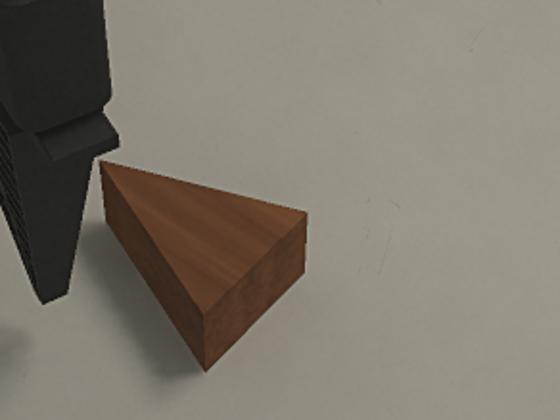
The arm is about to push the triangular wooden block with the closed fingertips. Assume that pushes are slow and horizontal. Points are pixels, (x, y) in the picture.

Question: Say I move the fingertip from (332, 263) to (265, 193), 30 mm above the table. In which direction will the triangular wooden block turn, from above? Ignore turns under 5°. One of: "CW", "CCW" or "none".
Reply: CCW
